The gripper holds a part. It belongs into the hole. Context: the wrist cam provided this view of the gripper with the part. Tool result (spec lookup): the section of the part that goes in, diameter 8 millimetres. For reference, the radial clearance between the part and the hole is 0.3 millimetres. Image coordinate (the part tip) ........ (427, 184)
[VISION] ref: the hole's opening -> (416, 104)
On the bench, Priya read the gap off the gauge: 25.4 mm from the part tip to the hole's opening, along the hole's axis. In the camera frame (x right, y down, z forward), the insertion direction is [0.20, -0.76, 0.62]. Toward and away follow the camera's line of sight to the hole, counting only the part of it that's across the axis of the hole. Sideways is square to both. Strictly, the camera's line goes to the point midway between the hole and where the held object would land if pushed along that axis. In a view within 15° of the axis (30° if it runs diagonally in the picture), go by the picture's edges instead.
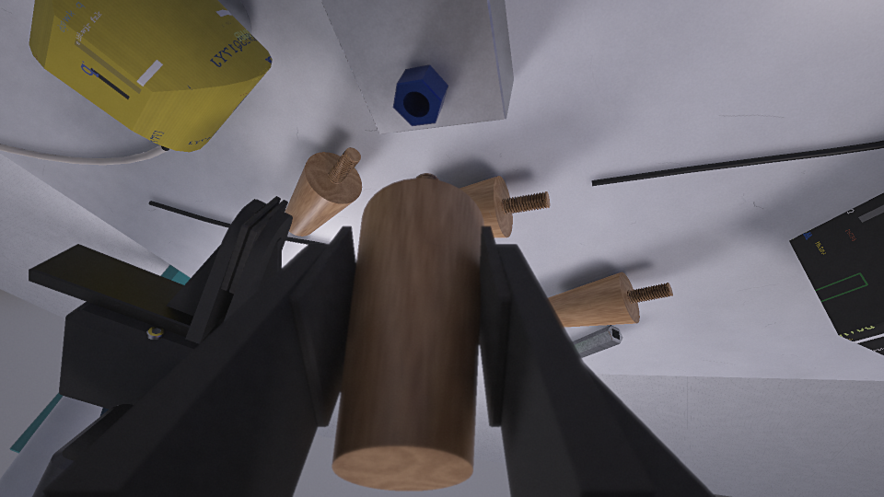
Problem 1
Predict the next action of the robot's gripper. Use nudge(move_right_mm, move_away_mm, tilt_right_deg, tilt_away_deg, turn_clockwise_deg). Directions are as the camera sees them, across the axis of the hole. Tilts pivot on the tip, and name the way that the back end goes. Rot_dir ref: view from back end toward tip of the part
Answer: nudge(-12.2, -5.2, -7, 12, 0)
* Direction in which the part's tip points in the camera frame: [0.00, -0.67, 0.74]
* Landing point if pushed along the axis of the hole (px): (445, 134)
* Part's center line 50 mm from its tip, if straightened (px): (367, 346)
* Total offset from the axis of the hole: 13.3 mm
